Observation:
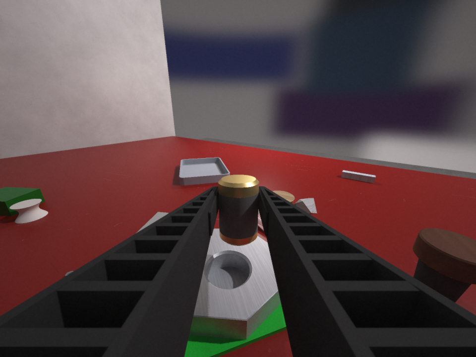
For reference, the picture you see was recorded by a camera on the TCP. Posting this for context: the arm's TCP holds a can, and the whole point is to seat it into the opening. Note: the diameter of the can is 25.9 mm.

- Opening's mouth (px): (228, 267)
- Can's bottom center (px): (238, 236)
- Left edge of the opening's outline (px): (206, 268)
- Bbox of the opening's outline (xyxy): [206, 251, 249, 287]
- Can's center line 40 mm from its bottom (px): (238, 179)
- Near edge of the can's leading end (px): (239, 245)
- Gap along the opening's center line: 2.6 cm
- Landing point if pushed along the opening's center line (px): (238, 265)

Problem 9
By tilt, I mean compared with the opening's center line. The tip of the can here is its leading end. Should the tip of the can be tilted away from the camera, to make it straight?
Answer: Yes

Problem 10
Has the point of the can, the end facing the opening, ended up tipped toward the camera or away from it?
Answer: Toward the camera

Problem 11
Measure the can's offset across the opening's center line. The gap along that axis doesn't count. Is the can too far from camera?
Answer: Yes

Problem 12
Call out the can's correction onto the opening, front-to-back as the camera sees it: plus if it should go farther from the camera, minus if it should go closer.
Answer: -2 mm
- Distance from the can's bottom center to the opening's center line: 0.8 cm
